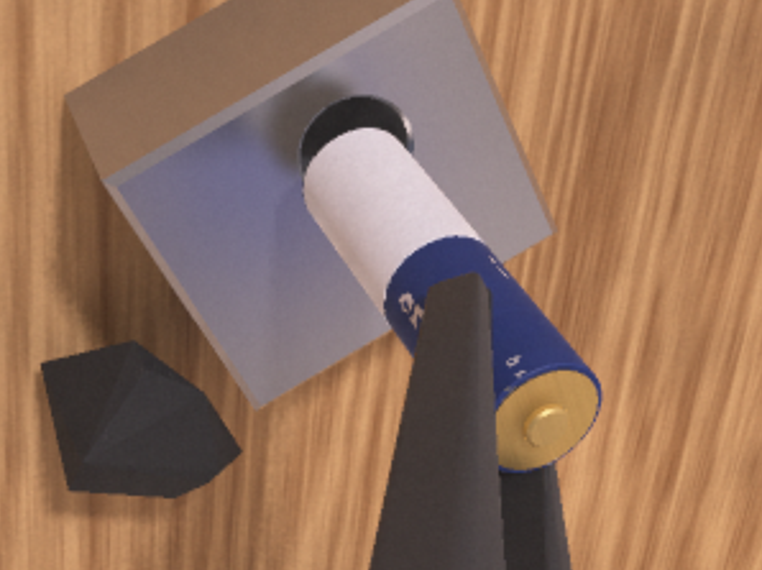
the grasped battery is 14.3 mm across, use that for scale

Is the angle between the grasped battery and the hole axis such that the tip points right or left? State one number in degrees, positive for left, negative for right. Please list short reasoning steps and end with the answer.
Tip at (355, 177)
50 mm back along its center line: (543, 421)
If it were straight, that would be at (512, 382)
The difference has a component of 34.9 px right
At about 9.31 px/mm, that's 34.9 / 9.31 = 3.7 mm
Its tail end leans asin(3.7 / 50) = 4° that way, so its tip points left
Final answer: 4

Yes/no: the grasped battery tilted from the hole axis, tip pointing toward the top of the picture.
yes

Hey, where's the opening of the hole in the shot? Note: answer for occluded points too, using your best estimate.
(356, 152)

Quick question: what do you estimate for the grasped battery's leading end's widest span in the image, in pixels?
114 px

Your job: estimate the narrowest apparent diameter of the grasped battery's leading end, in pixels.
90 px

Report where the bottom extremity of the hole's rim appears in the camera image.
(358, 204)

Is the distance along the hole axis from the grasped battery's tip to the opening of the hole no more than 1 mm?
no

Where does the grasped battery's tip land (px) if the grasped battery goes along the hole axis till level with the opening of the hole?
(335, 152)
